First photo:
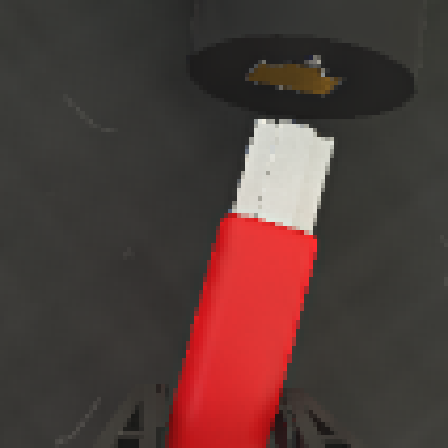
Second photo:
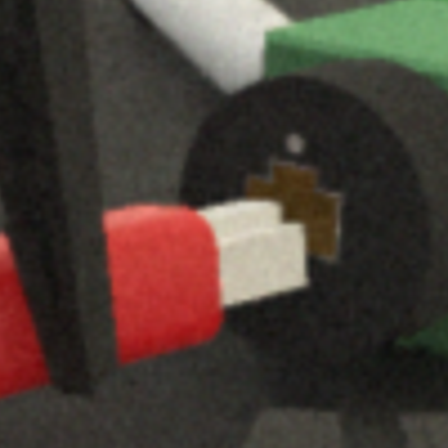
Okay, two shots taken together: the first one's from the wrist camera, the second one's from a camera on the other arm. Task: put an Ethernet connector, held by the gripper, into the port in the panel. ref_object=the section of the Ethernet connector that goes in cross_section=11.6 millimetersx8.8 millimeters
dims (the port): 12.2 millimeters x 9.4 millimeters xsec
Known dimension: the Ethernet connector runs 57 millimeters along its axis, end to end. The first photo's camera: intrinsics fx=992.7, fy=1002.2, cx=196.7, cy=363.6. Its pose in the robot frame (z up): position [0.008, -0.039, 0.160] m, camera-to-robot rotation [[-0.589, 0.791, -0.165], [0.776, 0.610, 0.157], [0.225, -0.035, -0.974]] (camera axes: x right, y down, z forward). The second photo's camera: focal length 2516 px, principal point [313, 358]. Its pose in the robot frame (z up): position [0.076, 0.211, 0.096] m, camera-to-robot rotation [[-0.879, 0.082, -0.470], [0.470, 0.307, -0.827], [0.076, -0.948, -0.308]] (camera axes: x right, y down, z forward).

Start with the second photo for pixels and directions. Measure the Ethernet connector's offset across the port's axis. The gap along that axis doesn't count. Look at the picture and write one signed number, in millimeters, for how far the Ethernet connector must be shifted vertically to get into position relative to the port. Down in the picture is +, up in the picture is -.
-2.6 mm

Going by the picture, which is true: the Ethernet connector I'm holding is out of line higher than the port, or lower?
lower

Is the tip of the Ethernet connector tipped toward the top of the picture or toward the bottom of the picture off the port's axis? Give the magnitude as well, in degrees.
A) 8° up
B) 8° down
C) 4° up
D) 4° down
D

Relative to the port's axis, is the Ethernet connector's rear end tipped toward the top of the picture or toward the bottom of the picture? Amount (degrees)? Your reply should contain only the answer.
4° up

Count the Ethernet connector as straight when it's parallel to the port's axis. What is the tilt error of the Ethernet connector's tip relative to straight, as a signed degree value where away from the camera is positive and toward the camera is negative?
-7°

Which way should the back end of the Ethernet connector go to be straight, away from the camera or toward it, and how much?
Toward the camera, 7 degrees.

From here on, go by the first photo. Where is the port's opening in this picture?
[293, 79]

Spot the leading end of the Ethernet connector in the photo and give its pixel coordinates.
[292, 135]

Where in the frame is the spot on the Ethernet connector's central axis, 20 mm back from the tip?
[259, 265]

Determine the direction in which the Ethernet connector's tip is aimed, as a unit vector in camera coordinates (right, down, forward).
[0.25, -0.96, 0.10]

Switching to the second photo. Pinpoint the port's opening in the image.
[291, 217]

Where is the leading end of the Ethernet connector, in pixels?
[265, 250]

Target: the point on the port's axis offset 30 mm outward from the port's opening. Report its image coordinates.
[137, 269]

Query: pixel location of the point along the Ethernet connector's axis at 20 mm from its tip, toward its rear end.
[141, 280]

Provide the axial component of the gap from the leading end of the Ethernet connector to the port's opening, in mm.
7.4

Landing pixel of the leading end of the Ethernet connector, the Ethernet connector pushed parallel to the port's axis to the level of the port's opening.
[300, 238]

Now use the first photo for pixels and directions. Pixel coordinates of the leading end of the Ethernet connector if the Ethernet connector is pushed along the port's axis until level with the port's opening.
[298, 86]

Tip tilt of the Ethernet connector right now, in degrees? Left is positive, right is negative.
-8°

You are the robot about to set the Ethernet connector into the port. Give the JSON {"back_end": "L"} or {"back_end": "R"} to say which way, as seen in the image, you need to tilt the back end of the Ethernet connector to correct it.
{"back_end": "R"}
